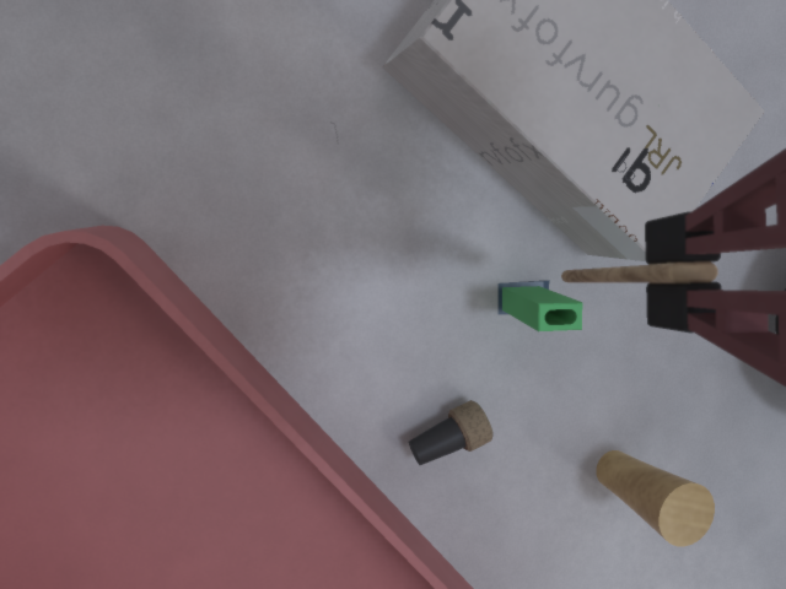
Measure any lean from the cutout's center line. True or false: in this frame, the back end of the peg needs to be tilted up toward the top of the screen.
False
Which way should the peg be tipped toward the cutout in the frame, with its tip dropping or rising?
rising
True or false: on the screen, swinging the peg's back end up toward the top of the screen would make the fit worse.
True
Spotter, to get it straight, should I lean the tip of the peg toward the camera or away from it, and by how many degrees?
Toward the camera, 7°
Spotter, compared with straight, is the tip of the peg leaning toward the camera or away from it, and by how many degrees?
Away from the camera, 7°
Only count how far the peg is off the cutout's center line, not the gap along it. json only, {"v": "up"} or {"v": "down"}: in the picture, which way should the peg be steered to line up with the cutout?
{"v": "down"}
